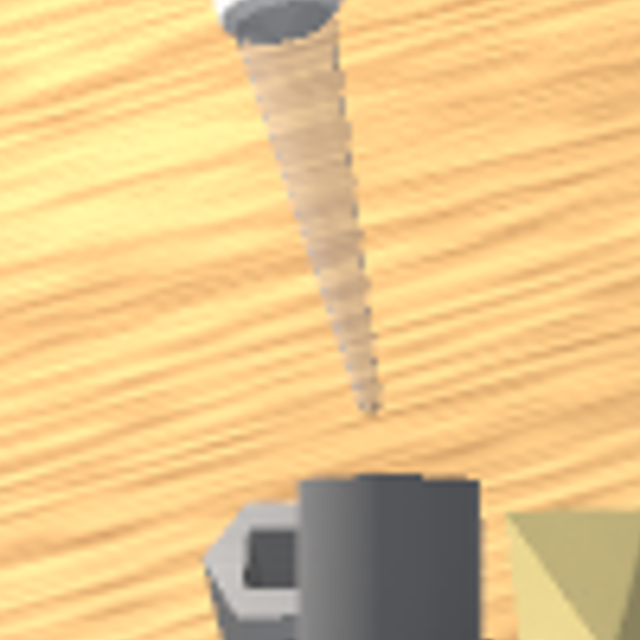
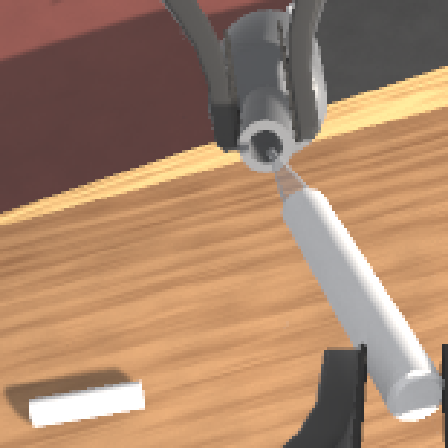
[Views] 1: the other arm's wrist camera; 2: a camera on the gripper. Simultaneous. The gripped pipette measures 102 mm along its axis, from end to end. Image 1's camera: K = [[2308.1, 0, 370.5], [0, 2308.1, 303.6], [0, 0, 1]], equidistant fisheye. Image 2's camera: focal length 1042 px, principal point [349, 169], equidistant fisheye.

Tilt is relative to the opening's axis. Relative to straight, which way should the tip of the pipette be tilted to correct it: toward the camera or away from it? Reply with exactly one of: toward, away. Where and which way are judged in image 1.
away

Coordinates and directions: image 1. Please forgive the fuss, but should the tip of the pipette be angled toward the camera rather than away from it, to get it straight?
No

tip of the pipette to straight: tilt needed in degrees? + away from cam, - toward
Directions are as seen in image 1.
+6°

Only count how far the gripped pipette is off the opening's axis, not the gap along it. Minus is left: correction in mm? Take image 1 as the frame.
1.3 mm

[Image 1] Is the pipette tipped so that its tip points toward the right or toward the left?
Its tip points toward the right.

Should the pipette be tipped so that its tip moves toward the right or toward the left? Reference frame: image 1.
Its tip should move toward the left.

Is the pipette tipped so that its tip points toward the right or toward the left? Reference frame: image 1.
Its tip points toward the right.
